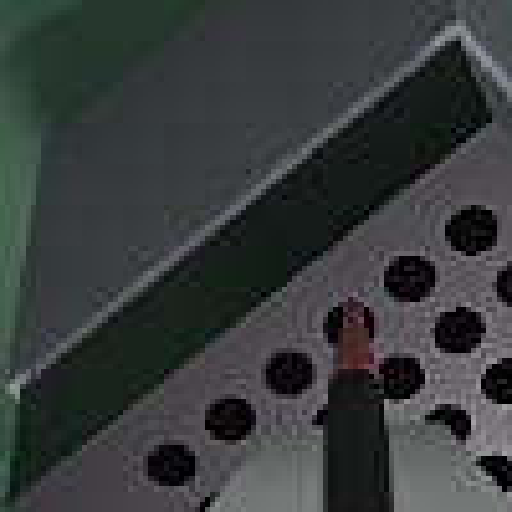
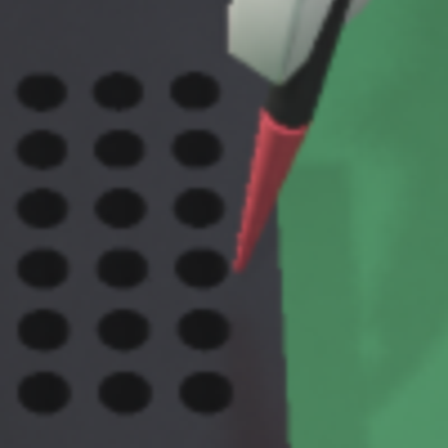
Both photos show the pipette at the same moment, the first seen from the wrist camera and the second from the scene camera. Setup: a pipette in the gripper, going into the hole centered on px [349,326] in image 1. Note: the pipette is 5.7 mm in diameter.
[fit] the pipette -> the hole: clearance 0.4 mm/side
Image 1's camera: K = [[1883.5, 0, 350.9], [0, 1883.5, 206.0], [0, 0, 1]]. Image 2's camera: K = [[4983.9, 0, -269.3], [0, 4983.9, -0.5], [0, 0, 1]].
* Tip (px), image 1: (352, 301)
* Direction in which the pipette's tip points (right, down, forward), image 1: [-0.01, -0.26, 0.96]
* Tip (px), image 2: (239, 267)
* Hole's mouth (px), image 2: (201, 268)
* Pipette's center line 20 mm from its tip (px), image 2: (272, 162)
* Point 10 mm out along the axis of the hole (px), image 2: (203, 214)
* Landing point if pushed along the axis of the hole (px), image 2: (238, 290)
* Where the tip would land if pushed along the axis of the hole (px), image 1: (349, 285)

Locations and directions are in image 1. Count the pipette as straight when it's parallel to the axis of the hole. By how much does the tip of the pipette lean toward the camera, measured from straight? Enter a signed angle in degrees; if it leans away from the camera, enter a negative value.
-9°

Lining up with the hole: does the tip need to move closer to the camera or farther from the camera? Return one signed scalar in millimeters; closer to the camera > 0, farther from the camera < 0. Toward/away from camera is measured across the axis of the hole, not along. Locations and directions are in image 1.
-5.5

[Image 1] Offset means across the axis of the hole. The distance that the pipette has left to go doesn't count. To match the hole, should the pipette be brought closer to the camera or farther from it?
Farther

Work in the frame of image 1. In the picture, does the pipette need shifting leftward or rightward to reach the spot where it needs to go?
It needs shifting leftward.

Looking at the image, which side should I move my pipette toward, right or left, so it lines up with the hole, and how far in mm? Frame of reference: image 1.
Left, 1.0 mm

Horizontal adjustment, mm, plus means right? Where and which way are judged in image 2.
-4.5 mm

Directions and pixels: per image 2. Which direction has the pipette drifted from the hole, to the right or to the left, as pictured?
It has drifted to the right.

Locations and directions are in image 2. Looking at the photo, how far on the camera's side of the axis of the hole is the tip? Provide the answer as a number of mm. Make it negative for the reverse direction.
3.3

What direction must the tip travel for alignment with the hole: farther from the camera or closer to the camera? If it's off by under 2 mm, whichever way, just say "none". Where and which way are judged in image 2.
Farther
